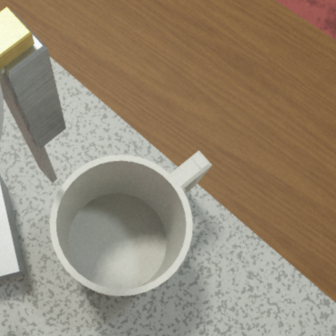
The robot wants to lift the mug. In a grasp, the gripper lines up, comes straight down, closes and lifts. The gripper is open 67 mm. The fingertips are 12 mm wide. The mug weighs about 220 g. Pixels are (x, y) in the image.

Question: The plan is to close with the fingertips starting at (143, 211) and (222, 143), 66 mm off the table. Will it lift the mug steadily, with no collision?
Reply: Yes
